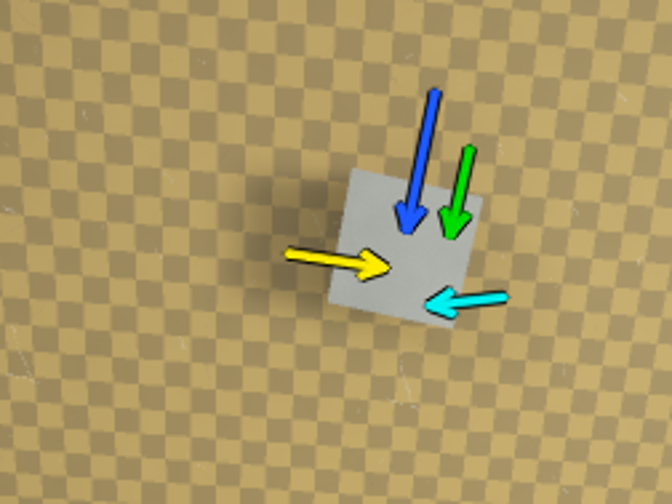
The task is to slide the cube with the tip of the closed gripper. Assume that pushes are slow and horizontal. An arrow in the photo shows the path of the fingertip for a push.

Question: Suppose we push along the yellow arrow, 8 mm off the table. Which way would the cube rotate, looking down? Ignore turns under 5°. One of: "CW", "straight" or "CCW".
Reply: CCW
